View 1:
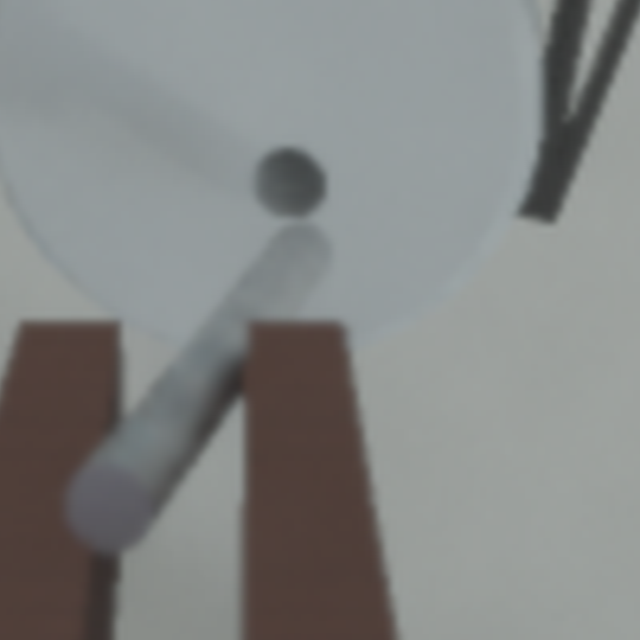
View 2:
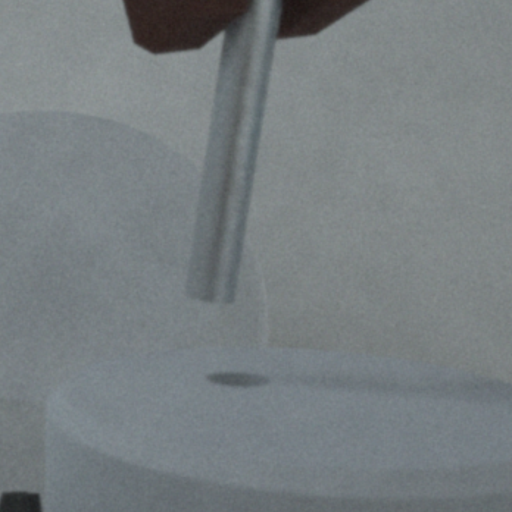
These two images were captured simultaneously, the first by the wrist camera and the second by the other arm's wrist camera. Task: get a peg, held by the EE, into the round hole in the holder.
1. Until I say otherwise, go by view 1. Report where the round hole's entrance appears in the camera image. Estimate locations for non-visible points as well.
(289, 183)

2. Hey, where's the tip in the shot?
(302, 251)

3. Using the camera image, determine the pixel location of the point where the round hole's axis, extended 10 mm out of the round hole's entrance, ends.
(273, 231)

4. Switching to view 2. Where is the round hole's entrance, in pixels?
(237, 379)

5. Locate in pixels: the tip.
(209, 296)

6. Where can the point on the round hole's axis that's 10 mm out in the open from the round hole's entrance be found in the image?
(239, 274)

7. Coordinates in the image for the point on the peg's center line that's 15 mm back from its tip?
(233, 143)

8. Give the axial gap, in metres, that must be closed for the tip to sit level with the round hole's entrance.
0.008 m

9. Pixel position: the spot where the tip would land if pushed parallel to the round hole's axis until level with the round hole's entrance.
(208, 374)

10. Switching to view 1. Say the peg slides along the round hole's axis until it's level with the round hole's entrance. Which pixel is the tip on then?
(313, 214)

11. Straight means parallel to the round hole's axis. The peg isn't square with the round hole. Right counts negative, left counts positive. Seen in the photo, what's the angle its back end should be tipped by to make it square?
-7.1°

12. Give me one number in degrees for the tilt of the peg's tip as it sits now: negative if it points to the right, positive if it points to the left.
-7.1°

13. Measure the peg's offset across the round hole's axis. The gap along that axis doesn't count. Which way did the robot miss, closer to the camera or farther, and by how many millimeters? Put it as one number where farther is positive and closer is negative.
+2 mm

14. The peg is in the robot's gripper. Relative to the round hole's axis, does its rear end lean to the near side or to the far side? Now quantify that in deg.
4.8 degrees to the near side

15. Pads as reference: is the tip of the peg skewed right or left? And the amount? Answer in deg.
12.7 degrees right

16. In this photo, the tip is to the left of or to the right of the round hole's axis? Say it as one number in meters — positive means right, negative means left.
0.003

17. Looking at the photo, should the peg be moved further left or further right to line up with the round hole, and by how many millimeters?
Further left, 3 mm

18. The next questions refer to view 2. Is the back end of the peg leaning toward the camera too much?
Yes
